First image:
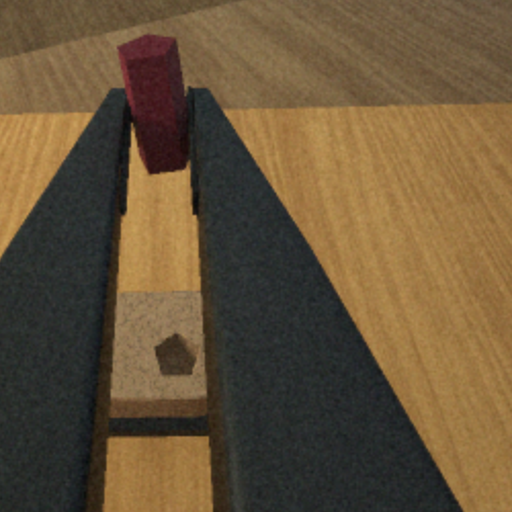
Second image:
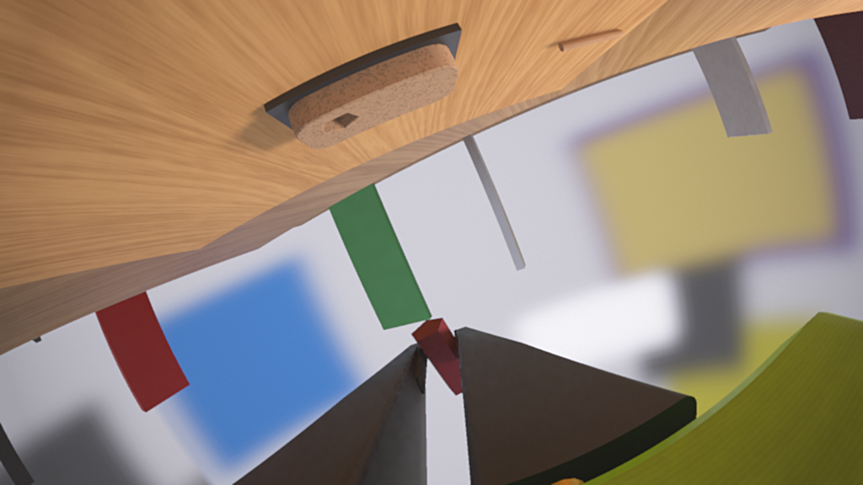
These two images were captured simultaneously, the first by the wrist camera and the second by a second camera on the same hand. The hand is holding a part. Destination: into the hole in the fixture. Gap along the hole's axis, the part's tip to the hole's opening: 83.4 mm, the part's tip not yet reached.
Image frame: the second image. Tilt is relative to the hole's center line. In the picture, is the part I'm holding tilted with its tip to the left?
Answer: Yes

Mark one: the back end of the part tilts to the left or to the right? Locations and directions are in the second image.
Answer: right

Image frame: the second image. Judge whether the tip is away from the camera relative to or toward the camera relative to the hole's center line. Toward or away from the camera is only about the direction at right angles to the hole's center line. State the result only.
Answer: toward

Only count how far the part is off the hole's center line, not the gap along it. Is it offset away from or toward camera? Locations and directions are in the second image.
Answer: Toward

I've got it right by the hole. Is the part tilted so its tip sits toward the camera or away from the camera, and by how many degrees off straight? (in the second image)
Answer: Tip toward the camera, 6.2°

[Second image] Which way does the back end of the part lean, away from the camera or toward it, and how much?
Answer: Away from the camera, 6.2 degrees.
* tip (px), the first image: (166, 157)
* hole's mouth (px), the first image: (177, 354)
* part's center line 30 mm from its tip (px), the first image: (146, 47)
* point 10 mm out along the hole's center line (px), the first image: (176, 335)
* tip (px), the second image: (426, 328)
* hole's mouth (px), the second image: (339, 123)
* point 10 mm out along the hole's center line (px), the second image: (349, 146)
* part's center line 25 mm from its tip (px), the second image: (457, 374)
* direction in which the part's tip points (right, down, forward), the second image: [-0.49, -0.85, -0.21]
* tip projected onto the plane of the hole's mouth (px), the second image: (338, 122)
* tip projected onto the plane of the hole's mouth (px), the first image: (178, 358)
